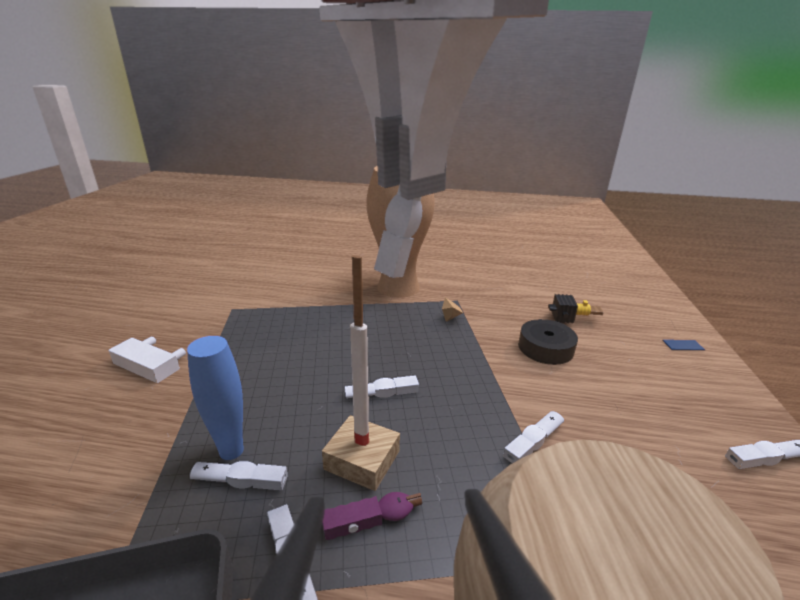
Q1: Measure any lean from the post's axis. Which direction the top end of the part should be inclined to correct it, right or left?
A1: It should be inclined to the left.

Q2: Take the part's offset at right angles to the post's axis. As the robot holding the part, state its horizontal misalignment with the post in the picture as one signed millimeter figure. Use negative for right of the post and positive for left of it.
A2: -16 mm

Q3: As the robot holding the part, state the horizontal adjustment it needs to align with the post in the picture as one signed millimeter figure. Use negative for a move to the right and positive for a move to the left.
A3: +16 mm

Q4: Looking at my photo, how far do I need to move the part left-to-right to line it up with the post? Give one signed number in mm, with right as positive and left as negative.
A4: -16 mm

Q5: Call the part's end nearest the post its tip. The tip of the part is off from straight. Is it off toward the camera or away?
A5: toward

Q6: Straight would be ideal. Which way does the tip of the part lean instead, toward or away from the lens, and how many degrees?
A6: Toward the lens, 10°

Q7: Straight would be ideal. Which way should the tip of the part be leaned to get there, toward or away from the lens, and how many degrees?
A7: Away from the lens, 10°

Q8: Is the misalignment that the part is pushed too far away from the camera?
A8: No

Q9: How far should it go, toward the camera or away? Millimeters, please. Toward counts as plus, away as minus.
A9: -25 mm
